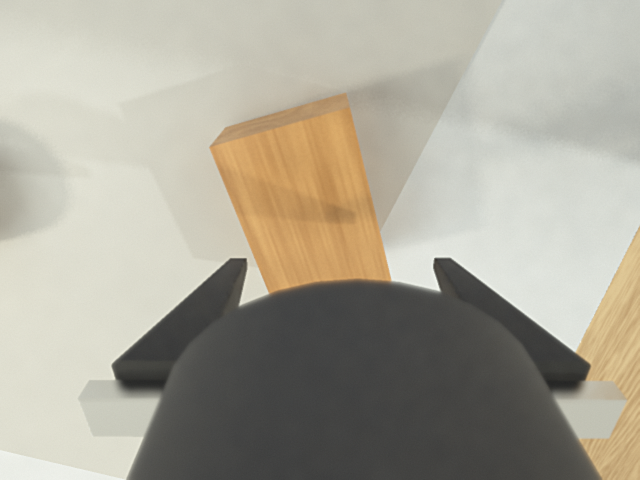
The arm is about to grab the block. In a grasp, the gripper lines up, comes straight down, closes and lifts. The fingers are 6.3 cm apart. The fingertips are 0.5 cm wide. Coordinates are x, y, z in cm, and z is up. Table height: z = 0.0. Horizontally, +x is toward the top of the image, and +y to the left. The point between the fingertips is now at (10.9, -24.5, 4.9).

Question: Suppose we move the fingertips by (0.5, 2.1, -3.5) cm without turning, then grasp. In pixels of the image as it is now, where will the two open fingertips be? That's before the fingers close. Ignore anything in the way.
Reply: (207, 206) and (362, 206)

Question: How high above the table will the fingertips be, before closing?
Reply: 1.4 cm

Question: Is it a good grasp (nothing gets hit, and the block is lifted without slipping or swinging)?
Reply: No

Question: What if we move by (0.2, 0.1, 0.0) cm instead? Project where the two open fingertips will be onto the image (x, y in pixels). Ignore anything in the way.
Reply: (244, 258) and (431, 257)

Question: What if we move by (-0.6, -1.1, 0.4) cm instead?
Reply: (277, 284) and (465, 284)
